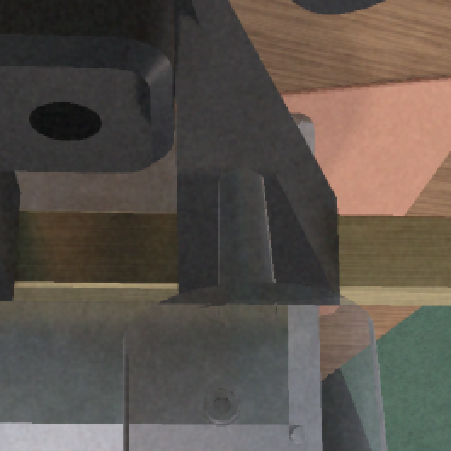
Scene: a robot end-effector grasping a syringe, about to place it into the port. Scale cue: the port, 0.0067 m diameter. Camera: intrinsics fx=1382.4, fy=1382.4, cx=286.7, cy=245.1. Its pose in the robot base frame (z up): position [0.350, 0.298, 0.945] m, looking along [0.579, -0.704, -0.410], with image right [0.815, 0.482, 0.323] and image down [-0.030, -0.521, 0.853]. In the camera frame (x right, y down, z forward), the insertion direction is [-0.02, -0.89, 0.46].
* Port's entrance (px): (65, 121)
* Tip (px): (240, 181)
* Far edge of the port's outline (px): (67, 140)
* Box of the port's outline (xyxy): [29, 102, 101, 140]
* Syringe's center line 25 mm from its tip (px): (253, 412)
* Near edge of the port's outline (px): (64, 102)
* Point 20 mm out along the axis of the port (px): (52, 317)
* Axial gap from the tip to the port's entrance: 0 mm
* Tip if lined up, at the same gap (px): (65, 124)
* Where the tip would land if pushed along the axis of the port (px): (240, 179)

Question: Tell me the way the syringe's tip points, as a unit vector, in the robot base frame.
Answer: [0.26, 0.08, -0.96]

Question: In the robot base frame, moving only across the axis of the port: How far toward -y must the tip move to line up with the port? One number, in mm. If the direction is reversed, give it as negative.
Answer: -2

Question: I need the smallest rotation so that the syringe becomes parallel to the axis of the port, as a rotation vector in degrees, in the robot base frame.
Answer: [3, -1, 1]

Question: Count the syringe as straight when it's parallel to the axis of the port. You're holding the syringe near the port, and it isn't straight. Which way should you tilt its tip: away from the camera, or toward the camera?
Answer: toward

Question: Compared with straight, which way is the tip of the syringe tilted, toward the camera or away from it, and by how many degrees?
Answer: Away from the camera, 2.4°

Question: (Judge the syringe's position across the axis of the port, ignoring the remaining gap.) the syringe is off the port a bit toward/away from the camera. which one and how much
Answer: away, 10 mm

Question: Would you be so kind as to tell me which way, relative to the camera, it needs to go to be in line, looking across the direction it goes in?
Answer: Toward the camera

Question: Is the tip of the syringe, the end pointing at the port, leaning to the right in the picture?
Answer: No

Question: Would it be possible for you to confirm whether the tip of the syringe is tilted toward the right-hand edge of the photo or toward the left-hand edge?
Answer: It is tilted toward the left-hand edge.
